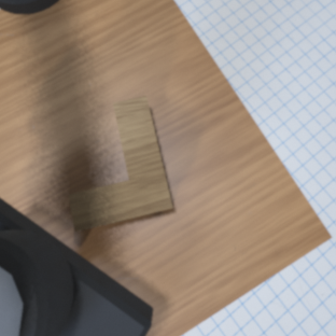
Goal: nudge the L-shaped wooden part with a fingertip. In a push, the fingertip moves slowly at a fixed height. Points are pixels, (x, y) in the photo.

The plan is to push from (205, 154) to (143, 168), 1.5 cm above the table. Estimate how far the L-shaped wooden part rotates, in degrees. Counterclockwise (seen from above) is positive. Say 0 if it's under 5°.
0
